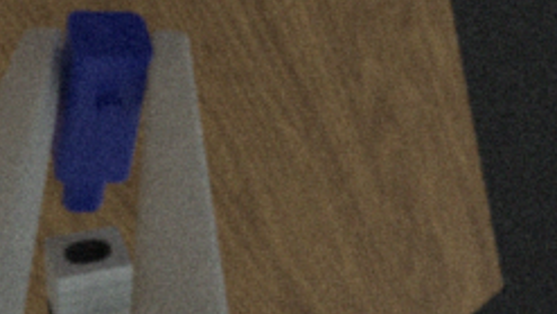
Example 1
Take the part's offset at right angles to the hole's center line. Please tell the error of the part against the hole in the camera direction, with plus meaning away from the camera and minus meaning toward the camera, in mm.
+3.4 mm

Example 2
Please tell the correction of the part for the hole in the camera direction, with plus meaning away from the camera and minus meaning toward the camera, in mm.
-3.4 mm

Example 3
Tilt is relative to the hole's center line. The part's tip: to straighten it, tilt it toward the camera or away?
Toward, by 7.6°.

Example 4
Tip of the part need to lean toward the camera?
Yes

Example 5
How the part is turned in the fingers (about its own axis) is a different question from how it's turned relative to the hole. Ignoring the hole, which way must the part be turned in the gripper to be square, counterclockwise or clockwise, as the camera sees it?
It must be turned clockwise in the gripper.

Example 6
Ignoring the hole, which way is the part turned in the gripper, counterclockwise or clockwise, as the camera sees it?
It's turned counterclockwise in the gripper.

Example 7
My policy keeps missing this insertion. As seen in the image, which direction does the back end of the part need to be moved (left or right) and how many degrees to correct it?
Left, 8.1 degrees

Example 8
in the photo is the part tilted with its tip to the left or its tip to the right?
left
